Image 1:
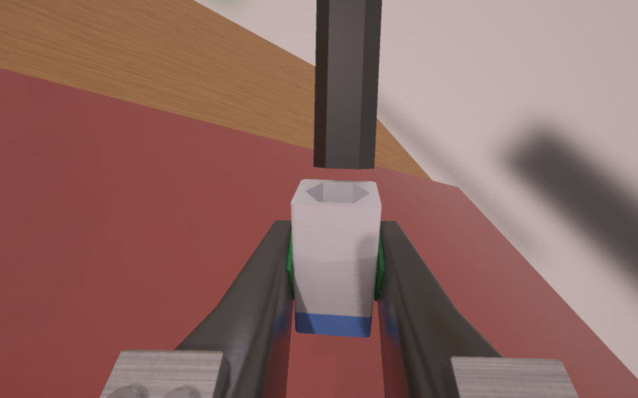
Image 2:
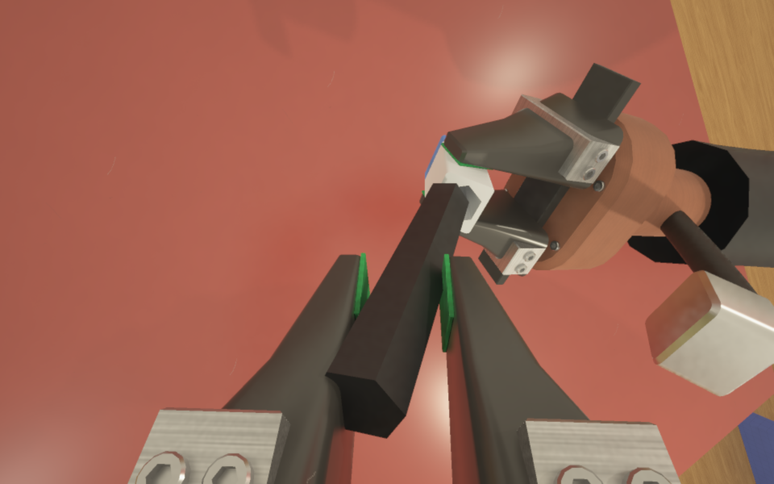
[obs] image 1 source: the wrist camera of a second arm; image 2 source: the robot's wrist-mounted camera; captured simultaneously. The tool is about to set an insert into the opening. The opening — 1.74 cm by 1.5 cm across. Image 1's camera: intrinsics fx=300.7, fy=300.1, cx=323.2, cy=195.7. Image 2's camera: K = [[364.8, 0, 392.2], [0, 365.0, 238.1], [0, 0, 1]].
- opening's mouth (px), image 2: (458, 204)
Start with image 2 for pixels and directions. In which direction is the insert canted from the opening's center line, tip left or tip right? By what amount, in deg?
11.8° right
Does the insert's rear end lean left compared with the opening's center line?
yes
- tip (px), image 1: (343, 167)
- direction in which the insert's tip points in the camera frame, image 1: [-0.02, 0.99, 0.14]
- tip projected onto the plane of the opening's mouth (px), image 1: (342, 184)
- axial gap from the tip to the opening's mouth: 4.8 mm
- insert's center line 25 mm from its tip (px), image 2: (431, 233)
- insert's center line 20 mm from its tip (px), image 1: (345, 93)
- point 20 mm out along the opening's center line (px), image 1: (339, 114)
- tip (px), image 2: (445, 202)
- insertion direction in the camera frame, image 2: [0.07, -0.57, 0.82]
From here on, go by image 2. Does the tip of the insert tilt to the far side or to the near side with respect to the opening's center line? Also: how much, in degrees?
7.2° to the far side
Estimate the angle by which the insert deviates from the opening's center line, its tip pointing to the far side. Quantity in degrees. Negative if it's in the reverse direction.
7.2
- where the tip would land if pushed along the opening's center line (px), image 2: (444, 195)
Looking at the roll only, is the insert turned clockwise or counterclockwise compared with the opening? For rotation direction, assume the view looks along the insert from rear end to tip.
clockwise
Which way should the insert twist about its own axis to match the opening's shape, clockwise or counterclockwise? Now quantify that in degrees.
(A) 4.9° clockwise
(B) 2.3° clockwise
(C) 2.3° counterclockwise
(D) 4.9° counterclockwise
C
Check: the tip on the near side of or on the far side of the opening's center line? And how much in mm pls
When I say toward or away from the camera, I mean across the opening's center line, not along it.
4.5 mm to the near side
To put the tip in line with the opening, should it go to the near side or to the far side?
far side
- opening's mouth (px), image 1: (337, 191)
